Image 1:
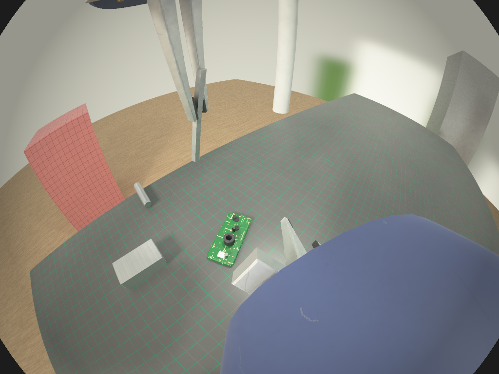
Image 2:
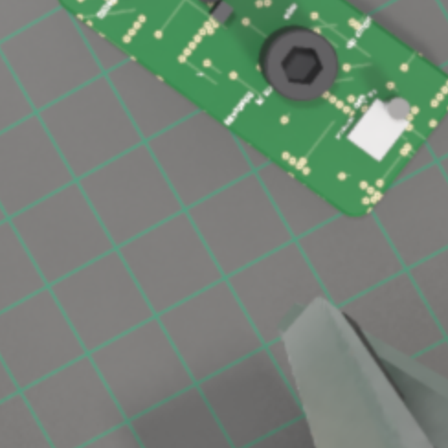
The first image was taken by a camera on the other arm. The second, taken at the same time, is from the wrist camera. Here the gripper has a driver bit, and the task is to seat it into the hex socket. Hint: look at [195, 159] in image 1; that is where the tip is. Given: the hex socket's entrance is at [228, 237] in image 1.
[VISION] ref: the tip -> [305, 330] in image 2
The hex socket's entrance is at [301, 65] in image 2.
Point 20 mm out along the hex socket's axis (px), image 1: [227, 226]
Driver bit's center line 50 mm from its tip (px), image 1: [199, 87]
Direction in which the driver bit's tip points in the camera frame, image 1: [-0.19, 0.73, 0.66]
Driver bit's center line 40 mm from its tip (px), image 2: [410, 404]
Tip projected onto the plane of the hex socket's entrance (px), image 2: [218, 174]
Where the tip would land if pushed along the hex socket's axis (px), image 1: [209, 231]
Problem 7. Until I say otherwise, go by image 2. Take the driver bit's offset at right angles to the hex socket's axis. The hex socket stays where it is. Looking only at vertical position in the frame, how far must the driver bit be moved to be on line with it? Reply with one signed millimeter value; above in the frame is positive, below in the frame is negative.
+17.3 mm
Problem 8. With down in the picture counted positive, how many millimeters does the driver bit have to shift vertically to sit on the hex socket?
-17.3 mm
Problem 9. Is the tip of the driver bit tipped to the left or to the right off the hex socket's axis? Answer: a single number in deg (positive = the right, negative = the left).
-2
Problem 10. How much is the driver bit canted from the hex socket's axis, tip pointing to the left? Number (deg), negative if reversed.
2
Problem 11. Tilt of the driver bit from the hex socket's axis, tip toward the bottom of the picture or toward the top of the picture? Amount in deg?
Down, 8°
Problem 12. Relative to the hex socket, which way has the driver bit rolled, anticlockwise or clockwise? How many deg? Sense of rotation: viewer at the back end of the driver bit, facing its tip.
Clockwise, 2°
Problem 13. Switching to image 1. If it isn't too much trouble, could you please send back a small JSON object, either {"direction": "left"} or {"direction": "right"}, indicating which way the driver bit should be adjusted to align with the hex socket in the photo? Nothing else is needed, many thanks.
{"direction": "right"}
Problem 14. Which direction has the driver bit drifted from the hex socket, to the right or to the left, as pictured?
It has drifted to the left.
